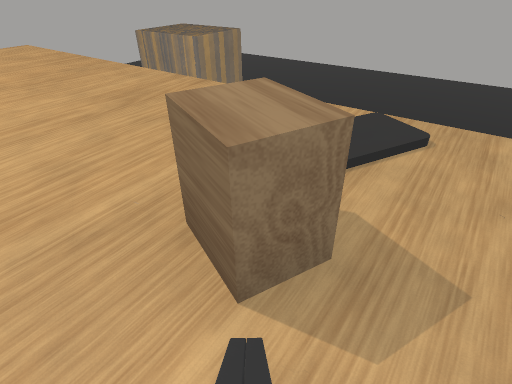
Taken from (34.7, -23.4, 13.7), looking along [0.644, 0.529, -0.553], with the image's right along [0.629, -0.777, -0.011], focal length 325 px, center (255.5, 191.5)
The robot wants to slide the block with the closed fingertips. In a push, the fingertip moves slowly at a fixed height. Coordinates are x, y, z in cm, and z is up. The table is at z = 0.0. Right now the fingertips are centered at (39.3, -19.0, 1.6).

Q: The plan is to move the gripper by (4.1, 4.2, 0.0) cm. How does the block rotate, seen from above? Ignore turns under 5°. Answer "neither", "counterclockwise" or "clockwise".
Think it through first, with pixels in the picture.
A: The push goes from (246, 370) to (235, 256).
In the picture, it goes mostly up.
The center of mass is at (252, 180). Projected to the push's height, it's at (253, 219).
The push's line passes left of the center of mass.
Pushing up, left of the center of mass, turns it clockwise.
Answer: clockwise

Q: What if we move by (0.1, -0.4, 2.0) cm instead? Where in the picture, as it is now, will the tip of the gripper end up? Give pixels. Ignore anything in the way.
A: (255, 343)

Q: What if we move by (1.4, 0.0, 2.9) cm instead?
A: (270, 294)

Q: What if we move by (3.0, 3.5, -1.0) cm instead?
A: (231, 289)
